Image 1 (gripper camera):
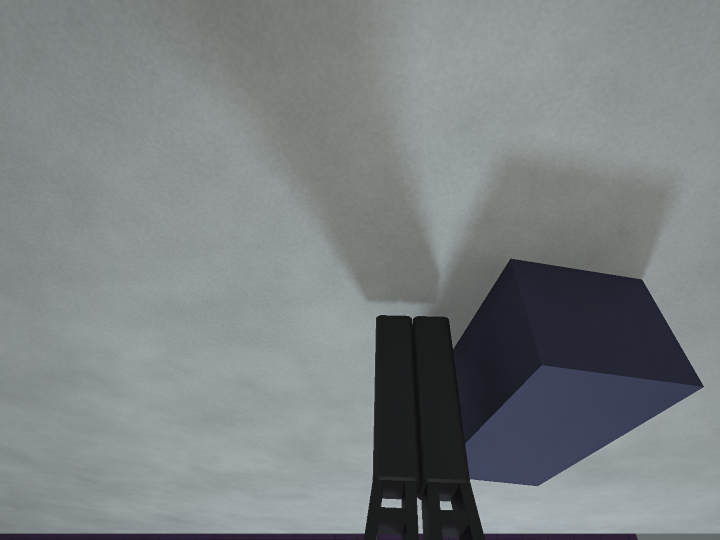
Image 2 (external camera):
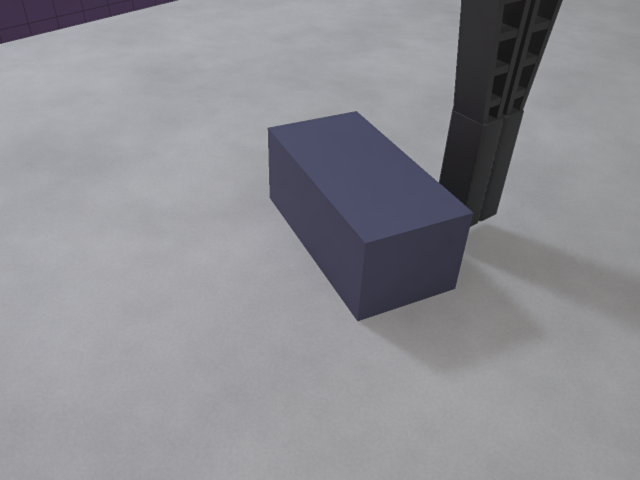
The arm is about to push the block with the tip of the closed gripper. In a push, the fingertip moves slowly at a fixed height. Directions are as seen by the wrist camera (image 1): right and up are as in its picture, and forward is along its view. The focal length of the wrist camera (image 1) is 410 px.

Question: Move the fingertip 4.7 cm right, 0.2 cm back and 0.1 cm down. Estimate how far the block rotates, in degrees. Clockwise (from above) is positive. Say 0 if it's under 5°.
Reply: 43

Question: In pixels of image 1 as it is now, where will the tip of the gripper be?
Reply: (579, 335)

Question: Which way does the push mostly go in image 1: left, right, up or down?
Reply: right

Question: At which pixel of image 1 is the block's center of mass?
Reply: (526, 388)

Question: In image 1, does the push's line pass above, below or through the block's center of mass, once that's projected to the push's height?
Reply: Above it
